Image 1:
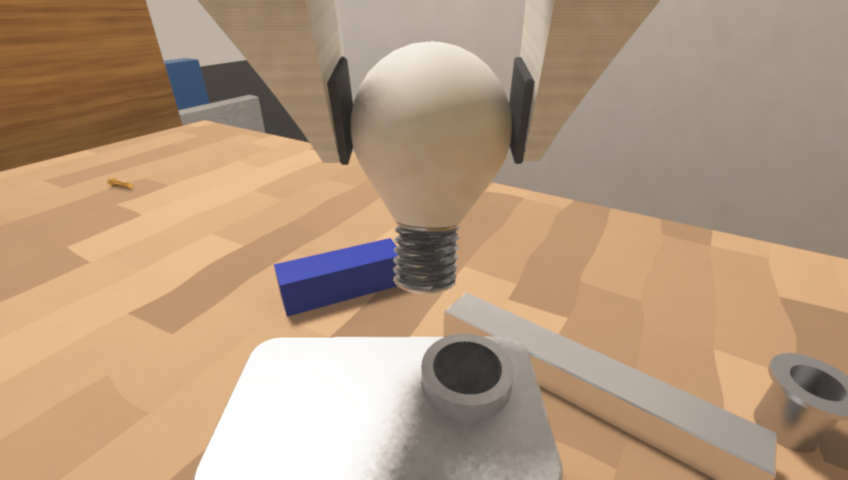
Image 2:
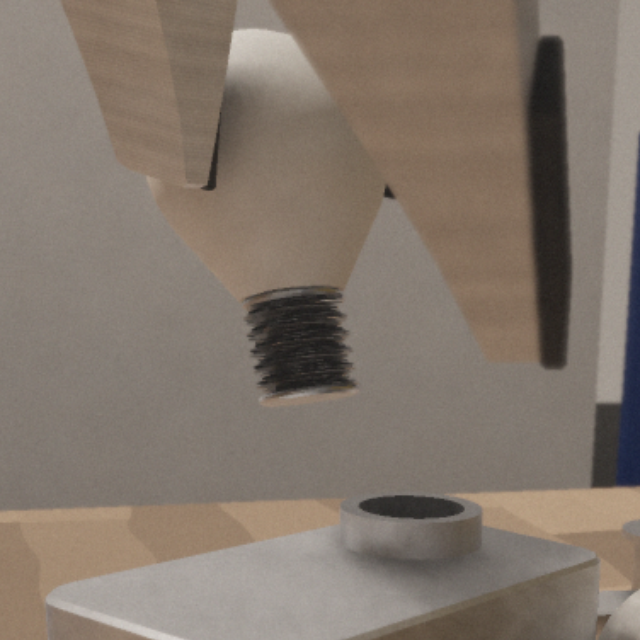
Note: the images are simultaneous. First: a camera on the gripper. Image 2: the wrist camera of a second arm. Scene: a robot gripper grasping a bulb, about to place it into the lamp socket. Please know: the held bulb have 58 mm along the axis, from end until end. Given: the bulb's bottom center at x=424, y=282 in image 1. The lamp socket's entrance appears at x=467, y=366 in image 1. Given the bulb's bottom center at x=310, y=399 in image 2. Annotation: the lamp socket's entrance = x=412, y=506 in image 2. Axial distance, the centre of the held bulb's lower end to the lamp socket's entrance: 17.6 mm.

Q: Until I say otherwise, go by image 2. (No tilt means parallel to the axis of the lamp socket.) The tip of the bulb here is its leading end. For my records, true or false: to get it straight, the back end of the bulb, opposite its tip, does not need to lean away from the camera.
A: True
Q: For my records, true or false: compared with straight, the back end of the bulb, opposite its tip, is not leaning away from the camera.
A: False
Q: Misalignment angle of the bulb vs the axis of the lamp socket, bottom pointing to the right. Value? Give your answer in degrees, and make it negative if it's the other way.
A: 10
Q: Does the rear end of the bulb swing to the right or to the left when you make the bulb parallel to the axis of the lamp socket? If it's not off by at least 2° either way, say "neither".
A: Right
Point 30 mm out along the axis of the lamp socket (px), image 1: x=475, y=272
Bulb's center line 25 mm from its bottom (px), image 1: x=428, y=188
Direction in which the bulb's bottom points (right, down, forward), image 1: [-0.05, 0.96, 0.26]
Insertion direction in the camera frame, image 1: [-0.02, 0.86, 0.52]
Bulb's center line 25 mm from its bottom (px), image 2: x=283, y=246
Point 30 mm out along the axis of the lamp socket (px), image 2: x=415, y=329
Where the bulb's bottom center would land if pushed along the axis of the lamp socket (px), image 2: x=310, y=503
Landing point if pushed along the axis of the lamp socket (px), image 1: x=424, y=332
